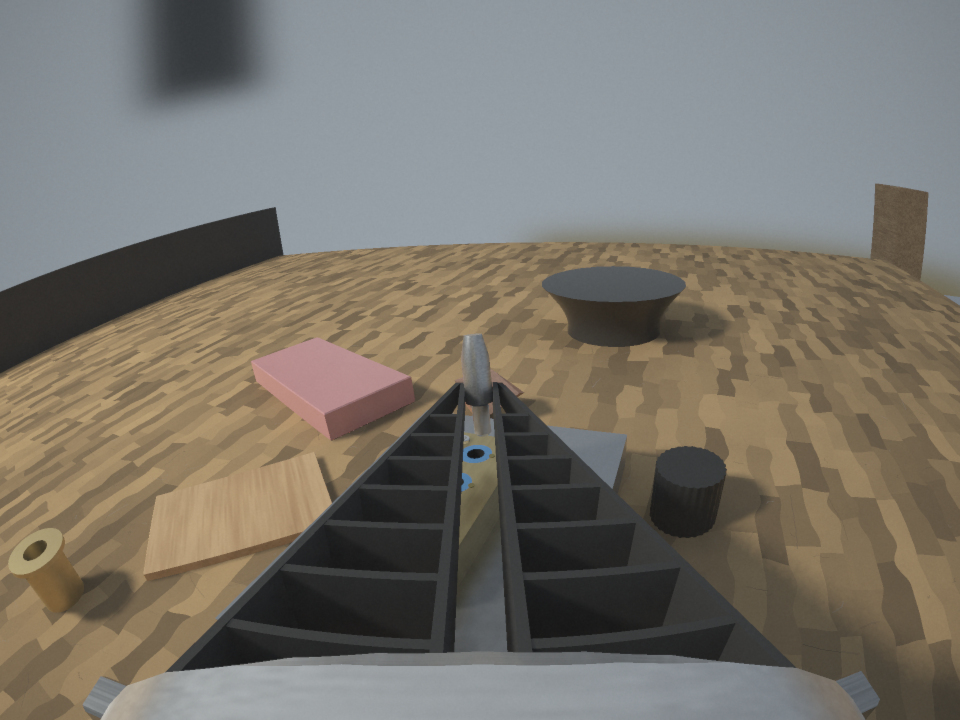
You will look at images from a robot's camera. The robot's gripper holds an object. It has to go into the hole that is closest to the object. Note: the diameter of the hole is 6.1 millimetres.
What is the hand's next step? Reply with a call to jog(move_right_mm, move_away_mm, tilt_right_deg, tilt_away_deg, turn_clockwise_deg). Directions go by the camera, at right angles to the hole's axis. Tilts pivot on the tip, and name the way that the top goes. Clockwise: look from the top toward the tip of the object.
jog(-3.2, 2.6, 0, -14, 0)
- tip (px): (483, 434)
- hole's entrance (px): (475, 453)
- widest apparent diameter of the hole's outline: 18 px
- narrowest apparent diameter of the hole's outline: 10 px
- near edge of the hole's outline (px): (476, 458)
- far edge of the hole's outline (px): (475, 448)
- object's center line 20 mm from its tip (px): (476, 374)
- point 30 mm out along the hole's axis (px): (466, 372)
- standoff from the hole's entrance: 8.8 mm
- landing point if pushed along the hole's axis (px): (485, 457)
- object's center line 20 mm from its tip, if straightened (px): (477, 378)
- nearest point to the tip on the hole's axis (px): (473, 431)
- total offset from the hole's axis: 4.1 mm
